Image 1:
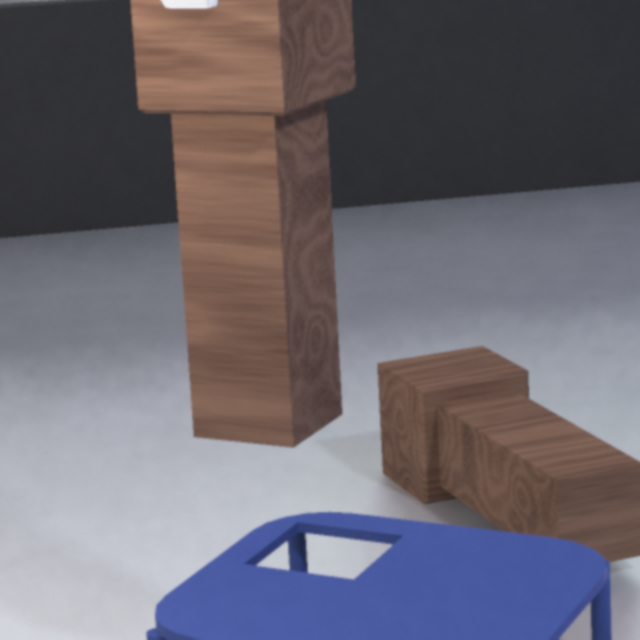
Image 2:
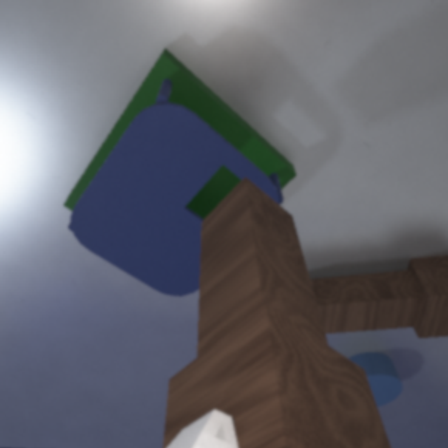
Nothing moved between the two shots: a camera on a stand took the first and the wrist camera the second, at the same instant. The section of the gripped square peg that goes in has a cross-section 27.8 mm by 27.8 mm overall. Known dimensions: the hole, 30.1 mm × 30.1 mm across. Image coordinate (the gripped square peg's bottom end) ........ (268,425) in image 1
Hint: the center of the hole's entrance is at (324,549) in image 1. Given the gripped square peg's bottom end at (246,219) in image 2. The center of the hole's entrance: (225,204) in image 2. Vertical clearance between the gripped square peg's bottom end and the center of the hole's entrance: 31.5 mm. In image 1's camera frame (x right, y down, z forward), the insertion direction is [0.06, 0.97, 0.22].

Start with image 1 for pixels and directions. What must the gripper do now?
Move the gripped square peg 12.1 mm to the right and 5.8 mm nearer to the camera. Then guide it straight in.
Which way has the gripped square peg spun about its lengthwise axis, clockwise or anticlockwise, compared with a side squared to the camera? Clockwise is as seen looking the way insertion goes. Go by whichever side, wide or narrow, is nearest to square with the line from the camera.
Clockwise
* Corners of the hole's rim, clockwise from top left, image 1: (243,563), (297,522), (403,535), (353,579)
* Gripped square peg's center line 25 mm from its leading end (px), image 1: (263,329)
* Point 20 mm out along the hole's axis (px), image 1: (320,474)
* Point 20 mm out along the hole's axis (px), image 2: (226,225)
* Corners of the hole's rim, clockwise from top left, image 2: (222,164), (267,201), (227,239), (183,207)
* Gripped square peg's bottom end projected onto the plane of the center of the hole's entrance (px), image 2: (242,185)
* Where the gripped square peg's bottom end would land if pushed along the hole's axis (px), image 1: (276,543)
